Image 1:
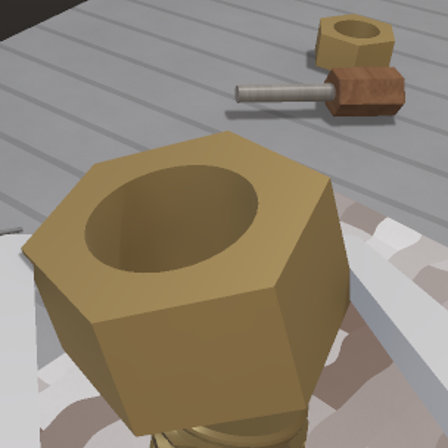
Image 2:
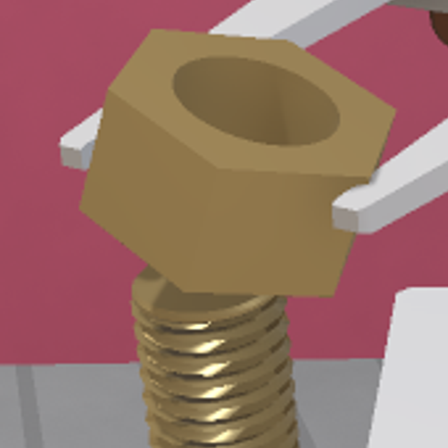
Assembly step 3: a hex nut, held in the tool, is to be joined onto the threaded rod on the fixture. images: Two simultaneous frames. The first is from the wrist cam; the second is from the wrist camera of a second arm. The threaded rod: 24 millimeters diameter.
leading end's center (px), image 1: (203, 322)
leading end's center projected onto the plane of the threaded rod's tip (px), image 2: (231, 285)
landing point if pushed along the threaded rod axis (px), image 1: (197, 385)
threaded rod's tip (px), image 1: (230, 386)
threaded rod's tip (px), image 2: (206, 277)
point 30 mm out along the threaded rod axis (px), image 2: (185, 93)
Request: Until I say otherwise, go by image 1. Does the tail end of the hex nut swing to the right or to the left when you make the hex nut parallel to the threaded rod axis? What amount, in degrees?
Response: 17° right
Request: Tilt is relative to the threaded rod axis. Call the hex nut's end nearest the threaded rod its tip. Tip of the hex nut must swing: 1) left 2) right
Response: 1
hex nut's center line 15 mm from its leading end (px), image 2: (247, 131)
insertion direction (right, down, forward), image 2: [0.09, 0.95, 0.31]
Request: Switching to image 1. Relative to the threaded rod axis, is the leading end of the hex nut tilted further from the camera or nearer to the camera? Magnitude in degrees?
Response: 12° further
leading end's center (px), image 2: (223, 217)
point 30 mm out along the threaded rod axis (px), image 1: (248, 211)
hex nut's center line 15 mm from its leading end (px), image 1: (178, 244)
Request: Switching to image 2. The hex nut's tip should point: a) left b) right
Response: b
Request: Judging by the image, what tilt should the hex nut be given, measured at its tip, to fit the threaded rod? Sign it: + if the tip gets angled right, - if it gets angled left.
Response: 19°
